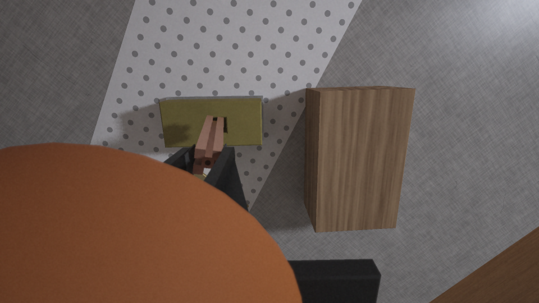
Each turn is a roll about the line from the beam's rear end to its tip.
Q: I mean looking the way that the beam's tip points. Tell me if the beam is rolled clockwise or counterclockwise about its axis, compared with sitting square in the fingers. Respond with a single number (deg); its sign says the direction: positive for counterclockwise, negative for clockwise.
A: -11
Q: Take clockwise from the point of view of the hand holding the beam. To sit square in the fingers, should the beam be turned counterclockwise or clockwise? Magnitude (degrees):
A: 11° counterclockwise
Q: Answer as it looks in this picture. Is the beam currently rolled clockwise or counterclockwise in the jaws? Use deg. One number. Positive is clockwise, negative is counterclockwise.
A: 11
